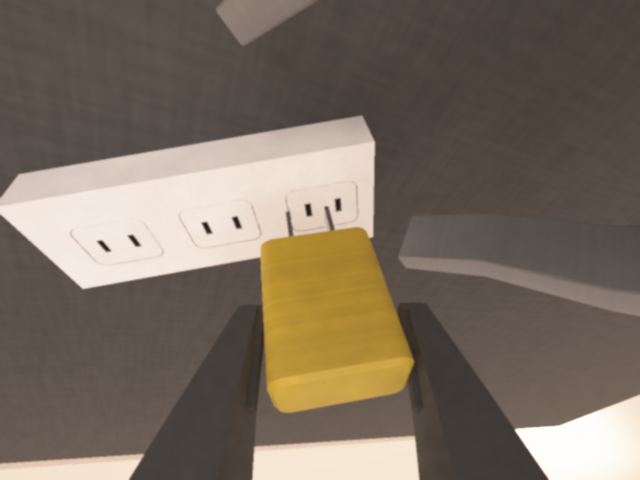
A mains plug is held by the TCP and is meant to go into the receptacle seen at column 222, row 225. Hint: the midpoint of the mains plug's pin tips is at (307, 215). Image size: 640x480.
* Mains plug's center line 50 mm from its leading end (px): (335, 356)
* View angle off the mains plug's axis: 42°
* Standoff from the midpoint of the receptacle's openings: 23 mm
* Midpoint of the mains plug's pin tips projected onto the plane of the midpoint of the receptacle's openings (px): (300, 173)

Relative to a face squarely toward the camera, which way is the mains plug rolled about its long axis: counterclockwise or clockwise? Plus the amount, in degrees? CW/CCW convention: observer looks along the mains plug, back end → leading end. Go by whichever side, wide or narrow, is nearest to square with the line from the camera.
Clockwise, 4°

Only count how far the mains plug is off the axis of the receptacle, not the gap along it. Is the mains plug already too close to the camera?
Yes

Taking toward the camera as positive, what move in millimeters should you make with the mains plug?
-26 mm

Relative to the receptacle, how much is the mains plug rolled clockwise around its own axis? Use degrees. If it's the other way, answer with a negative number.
4

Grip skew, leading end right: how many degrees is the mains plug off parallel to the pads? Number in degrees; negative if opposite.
-9

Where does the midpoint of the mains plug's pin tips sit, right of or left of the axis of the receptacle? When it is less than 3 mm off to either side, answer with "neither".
Right

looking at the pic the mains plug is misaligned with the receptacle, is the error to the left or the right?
to the right
